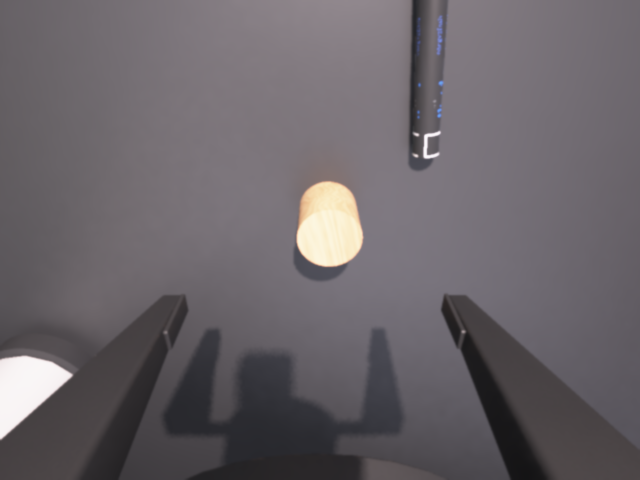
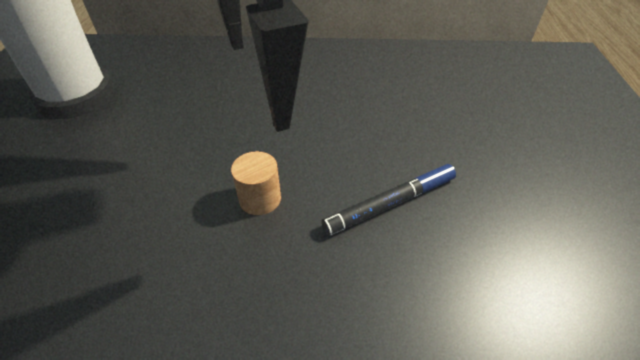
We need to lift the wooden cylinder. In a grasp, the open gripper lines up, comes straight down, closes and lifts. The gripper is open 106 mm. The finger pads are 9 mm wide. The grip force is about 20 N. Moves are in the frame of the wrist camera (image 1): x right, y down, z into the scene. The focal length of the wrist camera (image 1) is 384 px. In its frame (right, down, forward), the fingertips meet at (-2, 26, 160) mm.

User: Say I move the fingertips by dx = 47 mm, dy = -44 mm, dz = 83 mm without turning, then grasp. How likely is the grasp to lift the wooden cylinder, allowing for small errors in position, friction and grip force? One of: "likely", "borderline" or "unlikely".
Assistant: unlikely
